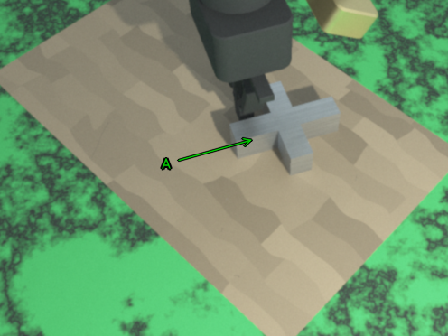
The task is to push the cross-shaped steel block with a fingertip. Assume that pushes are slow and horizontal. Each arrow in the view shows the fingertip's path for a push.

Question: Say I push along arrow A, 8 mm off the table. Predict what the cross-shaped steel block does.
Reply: It slides along with almost no turn.
